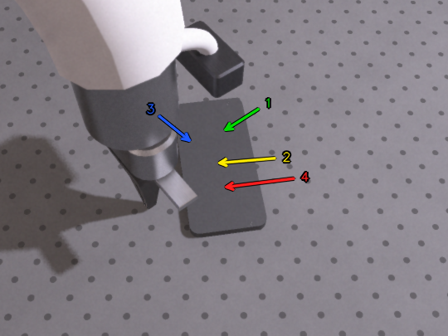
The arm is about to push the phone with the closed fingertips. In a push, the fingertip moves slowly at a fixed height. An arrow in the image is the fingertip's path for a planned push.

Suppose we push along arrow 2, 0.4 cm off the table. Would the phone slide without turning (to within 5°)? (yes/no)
yes

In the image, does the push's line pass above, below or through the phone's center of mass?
Through it

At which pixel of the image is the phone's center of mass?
[217, 163]
